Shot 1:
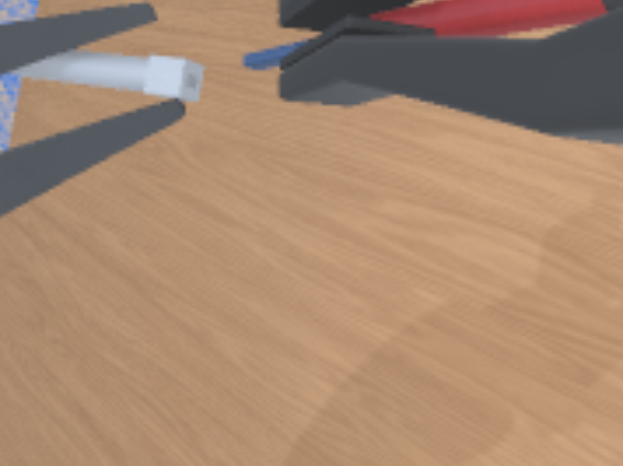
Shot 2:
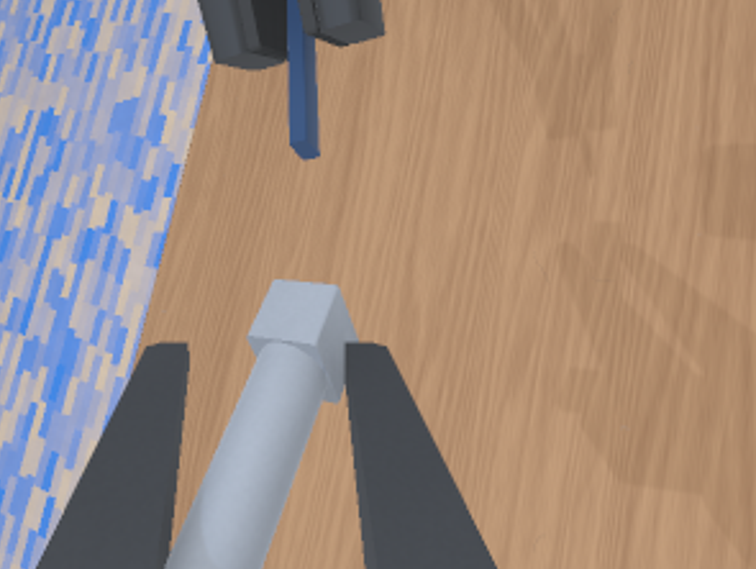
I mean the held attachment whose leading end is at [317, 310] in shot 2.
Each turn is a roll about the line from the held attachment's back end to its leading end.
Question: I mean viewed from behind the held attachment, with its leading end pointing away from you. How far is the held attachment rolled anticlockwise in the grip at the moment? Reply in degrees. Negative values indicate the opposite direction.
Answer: 18.9
